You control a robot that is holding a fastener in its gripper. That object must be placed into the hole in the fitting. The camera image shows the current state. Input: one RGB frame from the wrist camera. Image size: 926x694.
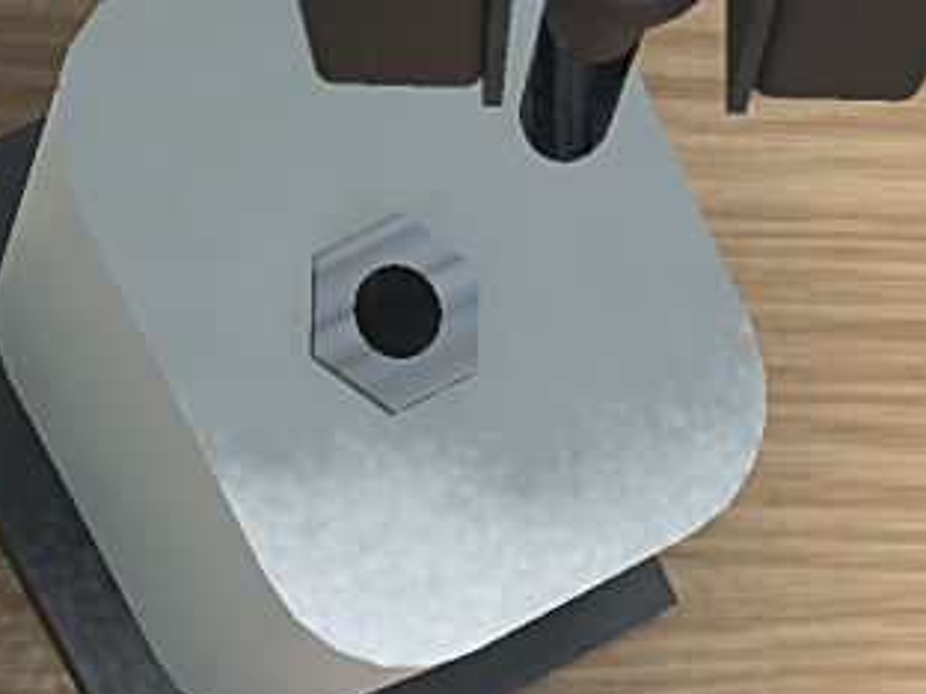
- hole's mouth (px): (397, 311)
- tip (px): (564, 116)
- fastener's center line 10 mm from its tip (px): (582, 56)
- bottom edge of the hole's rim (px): (397, 359)
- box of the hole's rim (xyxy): [353, 264, 441, 359]
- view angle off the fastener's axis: 16 degrees
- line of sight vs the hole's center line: 22 degrees

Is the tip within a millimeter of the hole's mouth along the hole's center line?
no
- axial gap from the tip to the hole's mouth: 34.2 mm
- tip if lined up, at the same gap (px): (567, 139)
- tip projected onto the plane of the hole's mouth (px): (395, 293)
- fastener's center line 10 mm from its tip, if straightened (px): (633, 43)

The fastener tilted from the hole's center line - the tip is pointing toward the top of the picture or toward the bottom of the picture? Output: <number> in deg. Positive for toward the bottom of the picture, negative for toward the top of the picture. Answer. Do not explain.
-4

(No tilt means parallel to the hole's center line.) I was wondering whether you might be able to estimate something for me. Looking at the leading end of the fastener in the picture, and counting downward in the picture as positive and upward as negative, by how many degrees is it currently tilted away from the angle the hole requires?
-4°

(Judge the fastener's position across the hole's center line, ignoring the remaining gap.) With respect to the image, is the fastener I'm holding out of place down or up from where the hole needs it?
up

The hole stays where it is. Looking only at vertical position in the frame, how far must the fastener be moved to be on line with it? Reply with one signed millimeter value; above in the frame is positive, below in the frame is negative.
-1.2 mm

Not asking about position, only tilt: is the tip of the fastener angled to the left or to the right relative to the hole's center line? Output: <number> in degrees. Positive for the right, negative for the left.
15

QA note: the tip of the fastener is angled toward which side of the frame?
Right
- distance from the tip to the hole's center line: 1.2 mm
